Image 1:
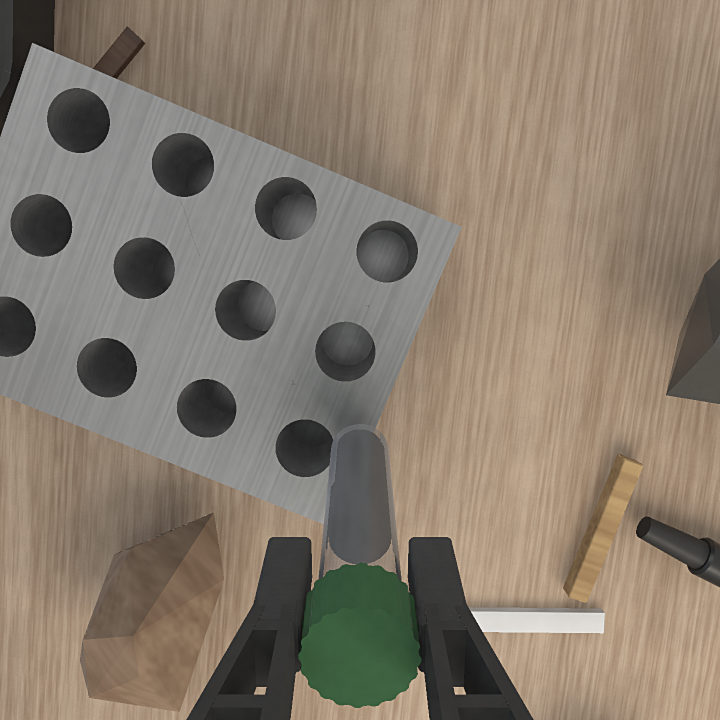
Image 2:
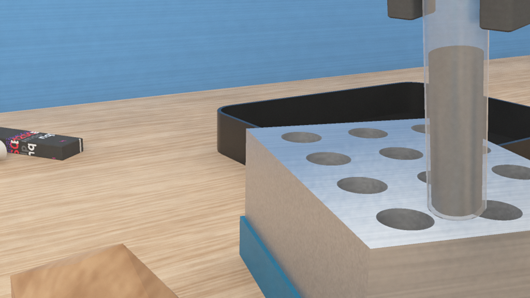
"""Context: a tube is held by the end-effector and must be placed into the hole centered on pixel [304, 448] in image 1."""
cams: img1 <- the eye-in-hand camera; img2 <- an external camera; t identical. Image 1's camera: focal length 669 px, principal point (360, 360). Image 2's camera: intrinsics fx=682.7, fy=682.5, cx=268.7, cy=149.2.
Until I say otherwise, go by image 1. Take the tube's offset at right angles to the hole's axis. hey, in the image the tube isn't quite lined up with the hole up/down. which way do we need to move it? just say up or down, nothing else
down
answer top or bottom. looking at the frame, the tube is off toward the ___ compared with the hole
top
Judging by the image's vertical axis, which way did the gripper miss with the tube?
Up
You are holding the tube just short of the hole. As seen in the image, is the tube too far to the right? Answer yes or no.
Yes
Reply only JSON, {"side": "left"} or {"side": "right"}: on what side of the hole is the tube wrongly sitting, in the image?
{"side": "right"}
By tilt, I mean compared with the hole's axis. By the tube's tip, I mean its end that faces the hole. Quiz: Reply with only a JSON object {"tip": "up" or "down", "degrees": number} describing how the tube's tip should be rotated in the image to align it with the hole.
{"tip": "down", "degrees": 10}
